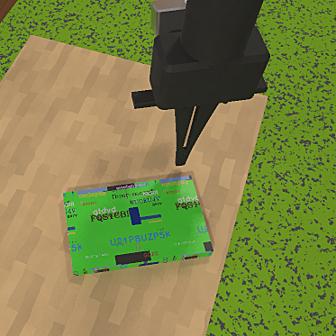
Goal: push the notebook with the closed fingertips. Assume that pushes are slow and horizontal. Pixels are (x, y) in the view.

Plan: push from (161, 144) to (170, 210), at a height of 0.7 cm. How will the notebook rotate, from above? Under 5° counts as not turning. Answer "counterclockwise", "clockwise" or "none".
clockwise
